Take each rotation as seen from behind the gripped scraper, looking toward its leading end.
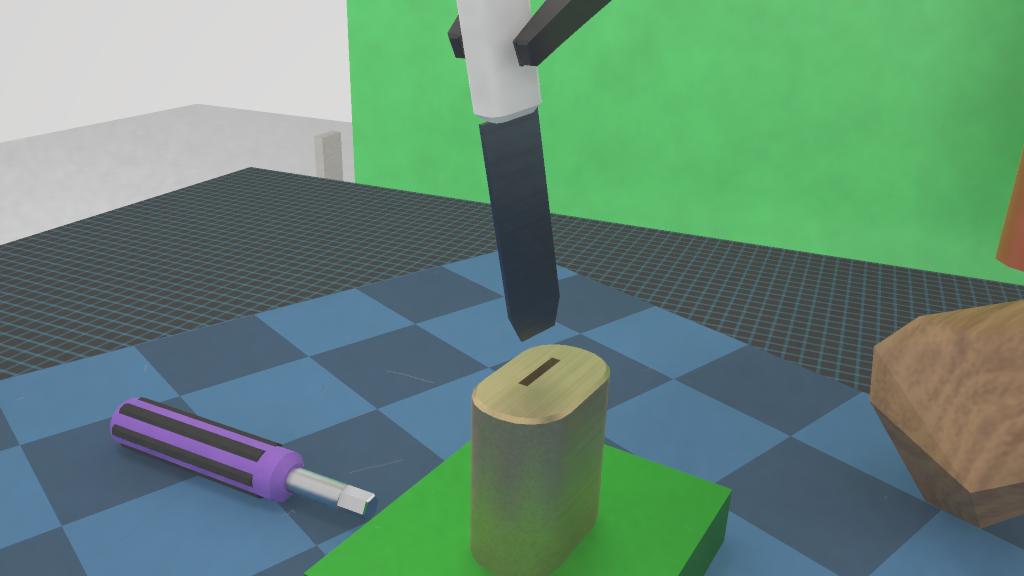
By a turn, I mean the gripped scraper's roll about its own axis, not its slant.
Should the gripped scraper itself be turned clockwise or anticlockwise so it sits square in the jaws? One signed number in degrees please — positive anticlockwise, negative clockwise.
20

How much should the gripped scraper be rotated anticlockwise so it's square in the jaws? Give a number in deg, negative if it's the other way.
20
